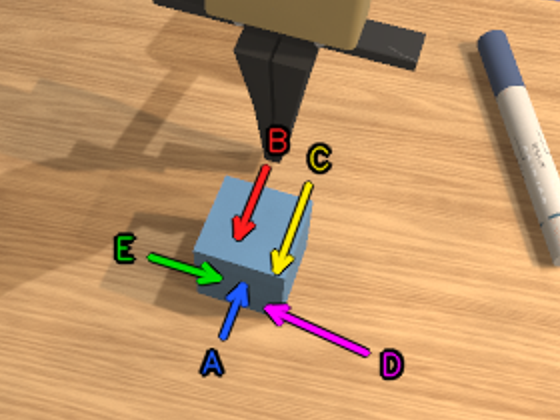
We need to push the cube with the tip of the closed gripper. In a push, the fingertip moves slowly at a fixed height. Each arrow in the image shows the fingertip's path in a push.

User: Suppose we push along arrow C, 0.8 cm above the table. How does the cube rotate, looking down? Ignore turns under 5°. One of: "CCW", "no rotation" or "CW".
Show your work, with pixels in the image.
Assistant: The push goes from (308, 184) to (276, 270).
In the image, it goes mostly down.
The center of mass is at (253, 248). Projected to the push's height, it's at (253, 261).
The push's line passes right of the center of mass.
Pushing down, right of the center of mass, turns it clockwise.
Answer: CW
